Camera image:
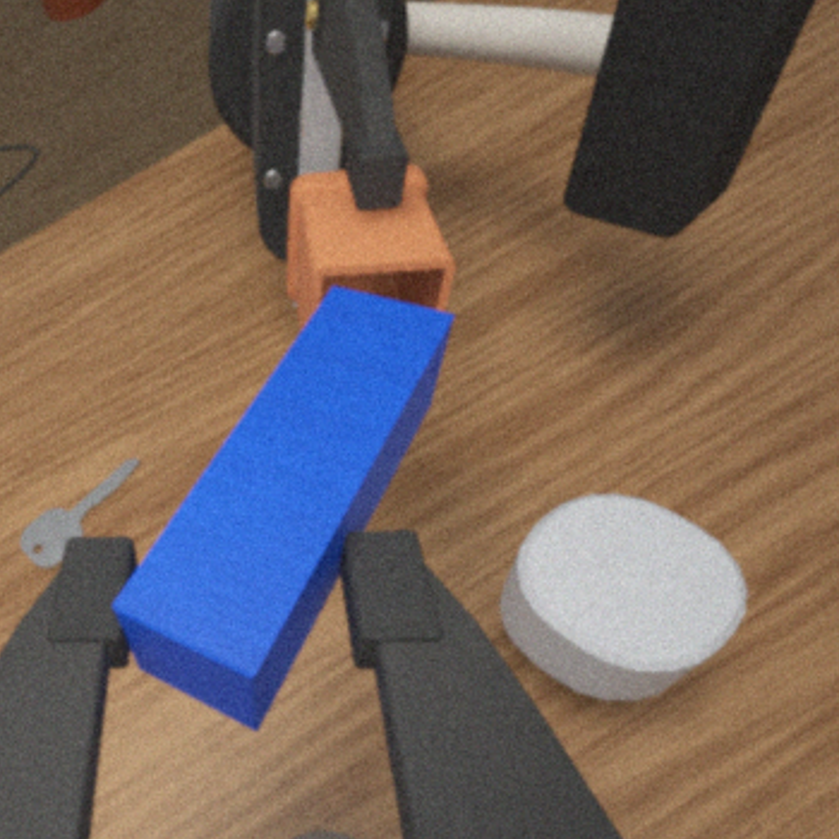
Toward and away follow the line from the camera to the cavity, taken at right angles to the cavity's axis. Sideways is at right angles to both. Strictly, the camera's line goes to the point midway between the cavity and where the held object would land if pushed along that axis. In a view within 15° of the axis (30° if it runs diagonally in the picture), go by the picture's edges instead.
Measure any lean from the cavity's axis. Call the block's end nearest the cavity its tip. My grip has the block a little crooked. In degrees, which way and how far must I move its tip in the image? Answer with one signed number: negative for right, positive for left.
30°
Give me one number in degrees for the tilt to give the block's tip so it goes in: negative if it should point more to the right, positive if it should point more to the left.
+30°
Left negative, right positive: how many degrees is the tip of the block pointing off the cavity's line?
30°
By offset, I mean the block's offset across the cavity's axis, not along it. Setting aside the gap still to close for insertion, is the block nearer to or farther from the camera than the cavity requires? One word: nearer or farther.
nearer
